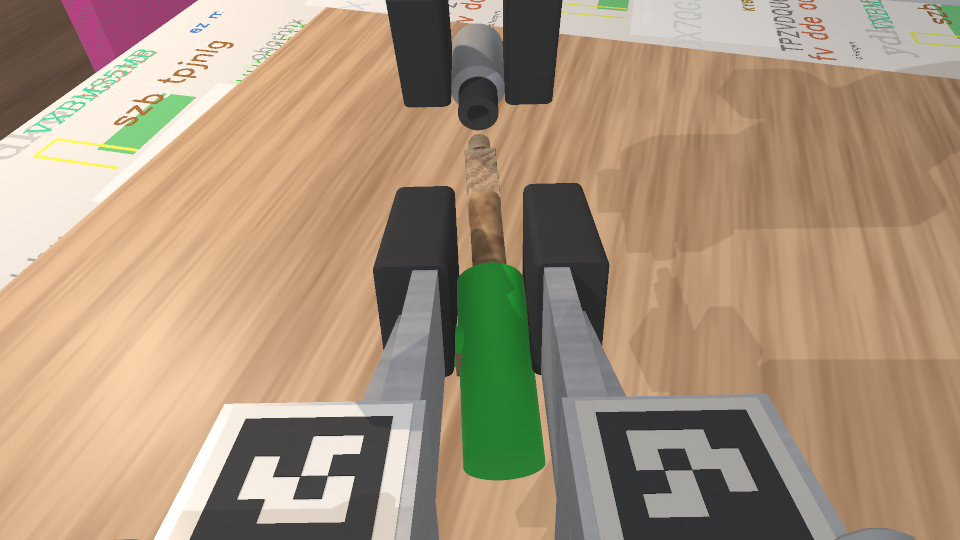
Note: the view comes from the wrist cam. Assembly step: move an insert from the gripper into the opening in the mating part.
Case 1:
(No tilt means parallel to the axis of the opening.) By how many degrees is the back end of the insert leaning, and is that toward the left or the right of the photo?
3°, toward the right.

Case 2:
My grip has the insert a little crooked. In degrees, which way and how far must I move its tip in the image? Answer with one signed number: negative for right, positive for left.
-3°
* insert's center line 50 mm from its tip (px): [497, 383]
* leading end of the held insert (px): [479, 142]
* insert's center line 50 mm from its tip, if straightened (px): [481, 381]
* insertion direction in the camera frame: [-0.01, -0.78, 0.62]
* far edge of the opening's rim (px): [478, 123]
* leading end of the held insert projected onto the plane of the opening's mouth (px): [478, 126]

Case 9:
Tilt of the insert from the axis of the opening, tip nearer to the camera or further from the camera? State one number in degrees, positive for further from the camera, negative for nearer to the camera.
-1
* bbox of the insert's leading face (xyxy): [468, 133, 489, 150]

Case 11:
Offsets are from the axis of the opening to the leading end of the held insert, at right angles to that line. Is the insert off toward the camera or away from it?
away

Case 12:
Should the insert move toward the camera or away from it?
toward
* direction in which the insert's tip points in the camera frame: [-0.05, -0.79, 0.61]
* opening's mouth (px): [478, 114]

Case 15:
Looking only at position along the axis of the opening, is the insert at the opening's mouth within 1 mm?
no
